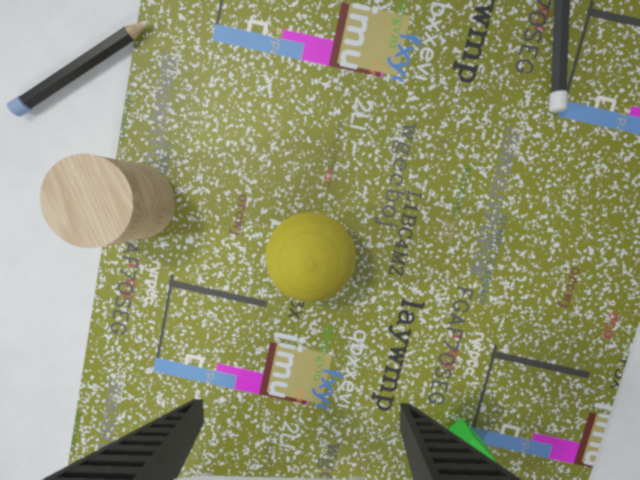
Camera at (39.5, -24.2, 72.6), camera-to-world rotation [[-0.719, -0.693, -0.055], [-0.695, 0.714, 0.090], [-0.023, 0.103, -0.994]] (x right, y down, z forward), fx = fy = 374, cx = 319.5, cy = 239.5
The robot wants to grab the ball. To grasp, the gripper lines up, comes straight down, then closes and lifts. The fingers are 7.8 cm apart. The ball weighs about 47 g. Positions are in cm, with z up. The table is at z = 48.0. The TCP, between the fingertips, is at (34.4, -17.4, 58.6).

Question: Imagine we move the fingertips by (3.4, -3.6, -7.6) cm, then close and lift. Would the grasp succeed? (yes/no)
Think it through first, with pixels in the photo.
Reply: Open fingertips: (244, 259) and (378, 261)
Their height above the table: 3.0 cm
Way in: clear.
The fingers overlap it by 2.3 cm from their tips.
Width at the pads: 5.2 cm
Once gripped, the pads press on it about 10° from head-on.
Weight: about 47 g
Center of mass: (310, 256), 0.2 cm horizontally from the middle of where it's gripped
The pads can hold that.
Answer: yes
